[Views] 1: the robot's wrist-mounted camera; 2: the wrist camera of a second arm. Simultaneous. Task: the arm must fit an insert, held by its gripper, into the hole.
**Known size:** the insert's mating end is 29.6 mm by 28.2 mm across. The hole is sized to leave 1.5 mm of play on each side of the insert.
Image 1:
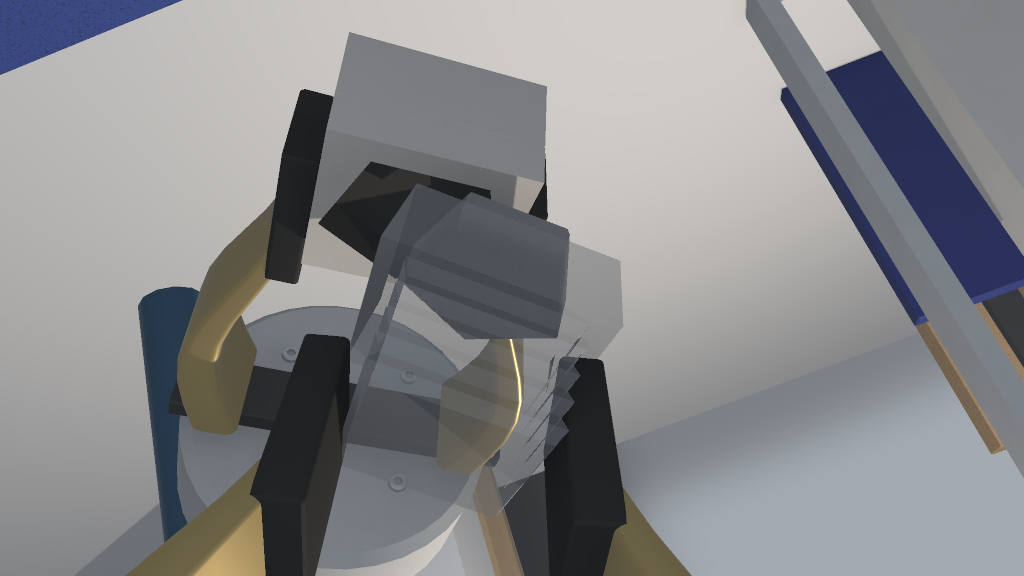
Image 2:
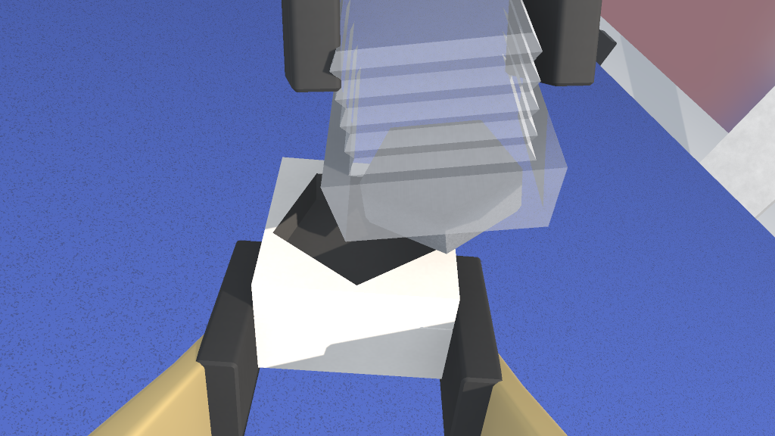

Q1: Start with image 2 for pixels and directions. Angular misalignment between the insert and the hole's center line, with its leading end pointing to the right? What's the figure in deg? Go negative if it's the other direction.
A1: +10.6
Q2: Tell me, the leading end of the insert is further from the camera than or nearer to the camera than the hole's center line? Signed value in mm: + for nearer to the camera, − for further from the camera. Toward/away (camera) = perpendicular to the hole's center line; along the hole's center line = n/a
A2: -4.3
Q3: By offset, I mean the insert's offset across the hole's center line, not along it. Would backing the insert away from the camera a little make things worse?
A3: Yes
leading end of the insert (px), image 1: (500, 251)
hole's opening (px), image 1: (413, 226)
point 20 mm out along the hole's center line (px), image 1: (400, 319)
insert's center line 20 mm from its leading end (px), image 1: (472, 341)
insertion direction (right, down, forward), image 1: [0.04, -0.82, 0.57]
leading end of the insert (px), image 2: (441, 201)
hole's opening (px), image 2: (361, 220)
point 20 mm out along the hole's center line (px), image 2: (367, 135)
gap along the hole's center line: 3.7 mm
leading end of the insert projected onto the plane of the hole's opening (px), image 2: (439, 216)
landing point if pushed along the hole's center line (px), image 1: (501, 235)
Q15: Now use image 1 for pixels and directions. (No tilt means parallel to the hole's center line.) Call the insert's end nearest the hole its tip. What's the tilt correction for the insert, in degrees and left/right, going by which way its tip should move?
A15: 10.5° left
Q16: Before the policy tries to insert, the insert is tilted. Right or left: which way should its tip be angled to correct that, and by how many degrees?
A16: Left, 10.5 degrees
